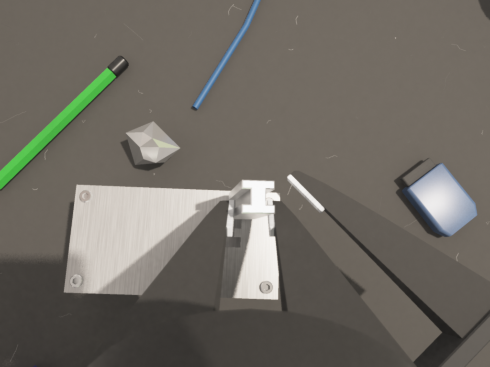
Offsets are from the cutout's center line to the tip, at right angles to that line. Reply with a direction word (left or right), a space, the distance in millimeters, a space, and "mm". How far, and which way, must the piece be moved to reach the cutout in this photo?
left 7.1 mm
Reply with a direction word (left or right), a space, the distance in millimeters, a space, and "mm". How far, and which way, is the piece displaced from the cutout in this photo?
right 7.1 mm
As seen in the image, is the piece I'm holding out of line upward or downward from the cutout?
upward
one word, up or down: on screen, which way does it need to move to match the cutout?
down
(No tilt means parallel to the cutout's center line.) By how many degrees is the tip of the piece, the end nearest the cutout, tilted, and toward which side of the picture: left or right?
7.4° to the left
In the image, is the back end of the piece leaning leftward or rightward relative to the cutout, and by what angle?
Rightward, 7.4°
